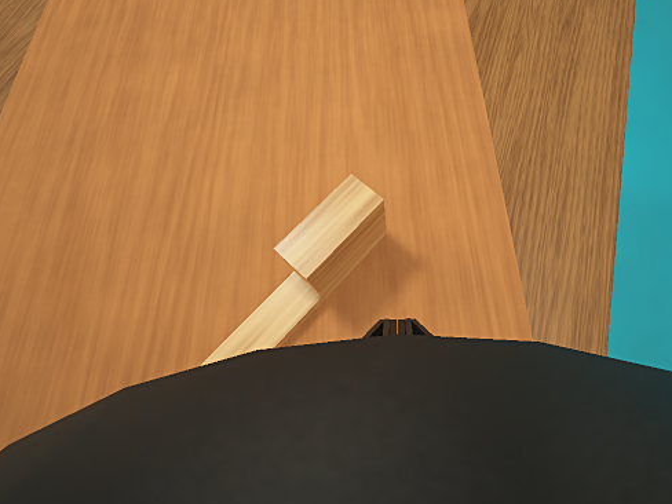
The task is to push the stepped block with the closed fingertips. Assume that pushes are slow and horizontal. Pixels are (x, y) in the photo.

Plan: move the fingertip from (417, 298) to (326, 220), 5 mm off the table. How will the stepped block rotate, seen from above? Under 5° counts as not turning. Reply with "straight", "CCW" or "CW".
CCW
